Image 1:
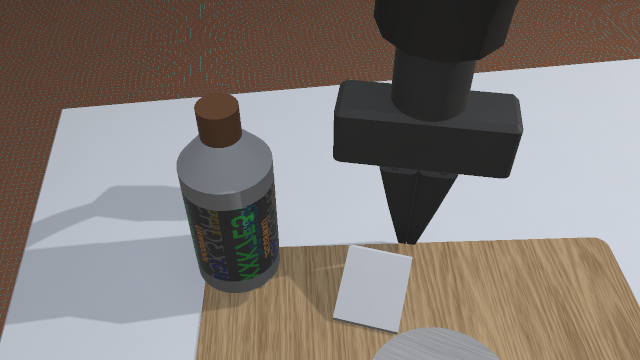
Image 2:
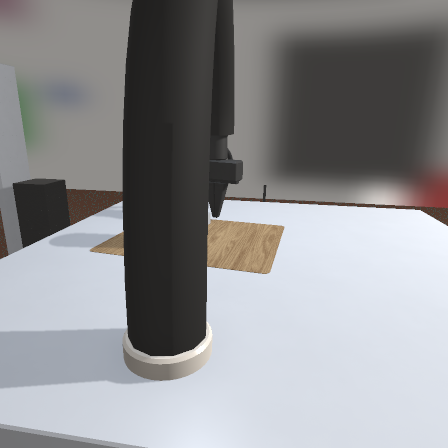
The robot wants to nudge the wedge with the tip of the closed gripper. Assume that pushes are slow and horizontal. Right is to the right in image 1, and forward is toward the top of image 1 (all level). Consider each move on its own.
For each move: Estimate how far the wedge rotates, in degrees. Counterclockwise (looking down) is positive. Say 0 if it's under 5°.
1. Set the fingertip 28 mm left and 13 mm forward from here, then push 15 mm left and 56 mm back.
22
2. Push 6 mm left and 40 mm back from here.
-20
